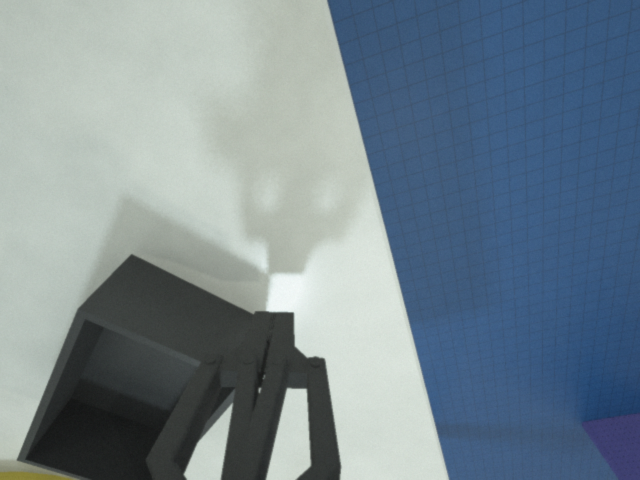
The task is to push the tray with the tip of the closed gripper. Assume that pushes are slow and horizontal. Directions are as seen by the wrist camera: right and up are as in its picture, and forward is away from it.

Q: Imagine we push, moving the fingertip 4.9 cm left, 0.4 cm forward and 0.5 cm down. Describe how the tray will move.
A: It slides, and turns counterclockwise by about 15° (seen from above).
